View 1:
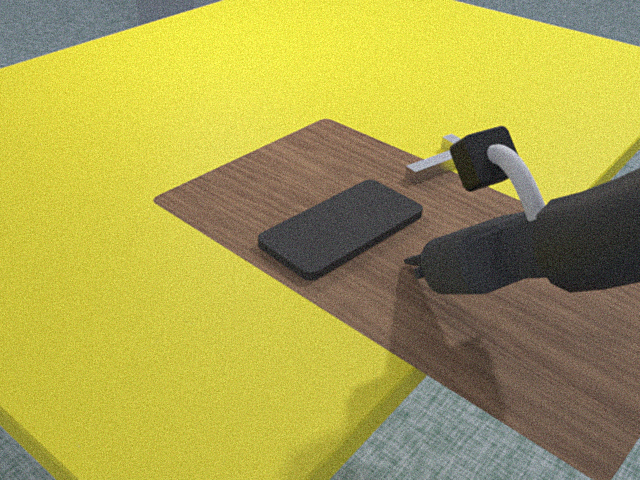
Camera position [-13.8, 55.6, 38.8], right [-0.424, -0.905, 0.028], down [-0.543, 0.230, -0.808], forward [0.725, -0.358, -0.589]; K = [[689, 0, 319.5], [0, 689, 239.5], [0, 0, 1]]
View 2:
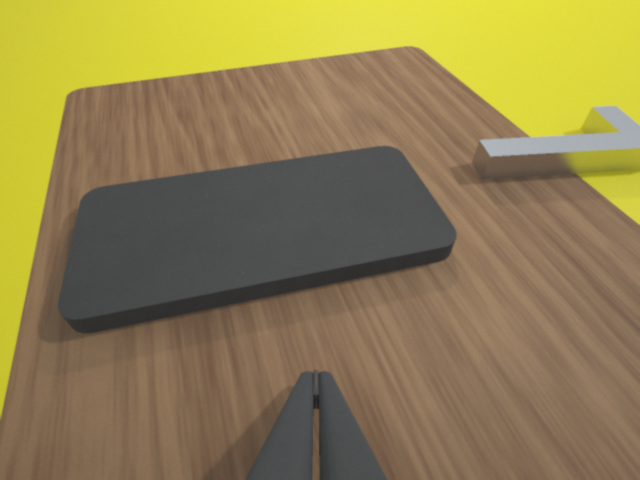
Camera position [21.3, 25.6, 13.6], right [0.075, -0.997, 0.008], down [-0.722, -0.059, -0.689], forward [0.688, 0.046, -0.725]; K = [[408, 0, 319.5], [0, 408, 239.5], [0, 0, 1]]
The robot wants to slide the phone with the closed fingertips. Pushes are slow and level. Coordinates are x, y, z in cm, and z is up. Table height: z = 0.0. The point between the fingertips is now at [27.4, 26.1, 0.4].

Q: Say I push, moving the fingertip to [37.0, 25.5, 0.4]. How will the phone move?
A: It slides, and turns counterclockwise by about 30° (seen from above).
